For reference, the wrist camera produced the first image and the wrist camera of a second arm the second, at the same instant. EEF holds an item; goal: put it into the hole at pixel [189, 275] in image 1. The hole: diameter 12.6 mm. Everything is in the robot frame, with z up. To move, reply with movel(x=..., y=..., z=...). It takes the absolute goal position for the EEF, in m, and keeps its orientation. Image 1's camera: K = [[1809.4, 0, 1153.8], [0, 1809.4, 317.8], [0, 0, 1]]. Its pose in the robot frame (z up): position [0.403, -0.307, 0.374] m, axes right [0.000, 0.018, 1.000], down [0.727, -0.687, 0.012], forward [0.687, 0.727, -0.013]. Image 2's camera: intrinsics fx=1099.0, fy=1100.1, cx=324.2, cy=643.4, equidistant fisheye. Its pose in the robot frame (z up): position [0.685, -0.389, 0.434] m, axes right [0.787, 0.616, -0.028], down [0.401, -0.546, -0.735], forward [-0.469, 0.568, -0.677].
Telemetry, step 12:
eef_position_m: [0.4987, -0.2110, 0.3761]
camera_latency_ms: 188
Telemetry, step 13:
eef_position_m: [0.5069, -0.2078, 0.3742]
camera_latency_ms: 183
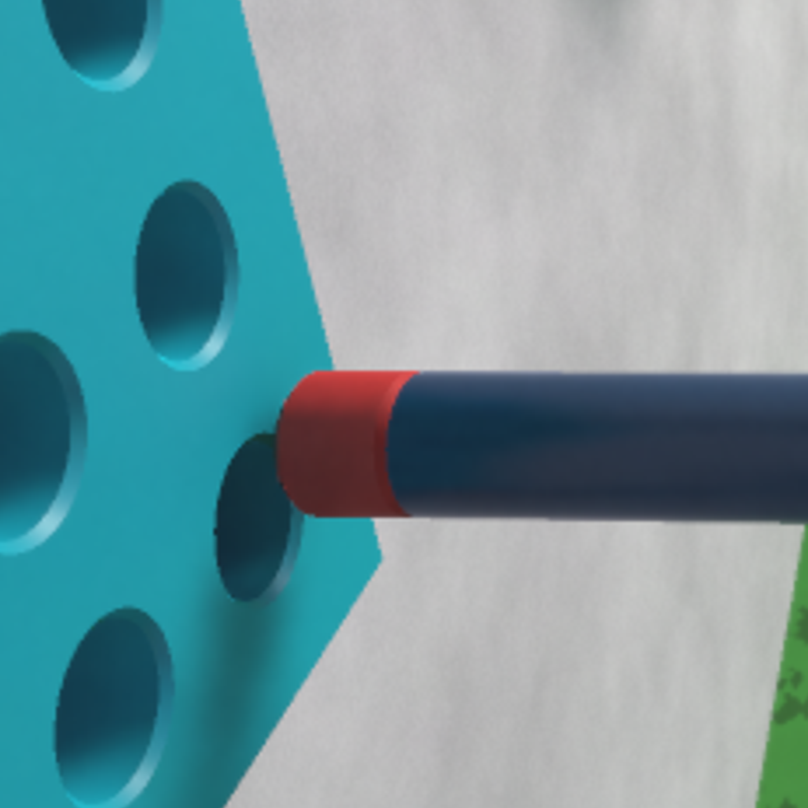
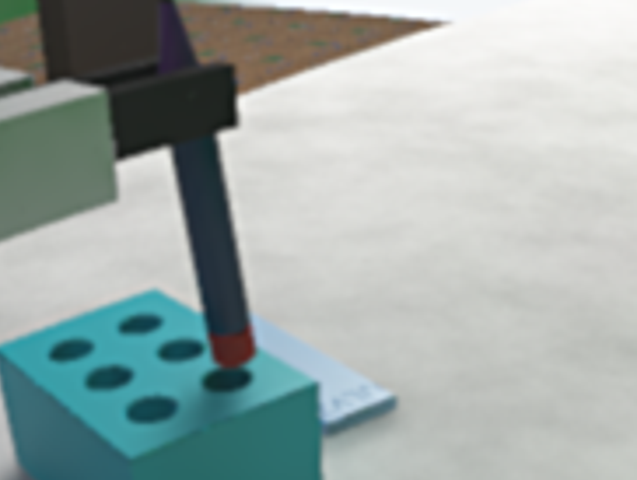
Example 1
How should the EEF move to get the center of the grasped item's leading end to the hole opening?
movel(x=0.4880, y=-0.2087, z=0.3719)
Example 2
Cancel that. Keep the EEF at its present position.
movel(x=0.5069, y=-0.2078, z=0.3742)
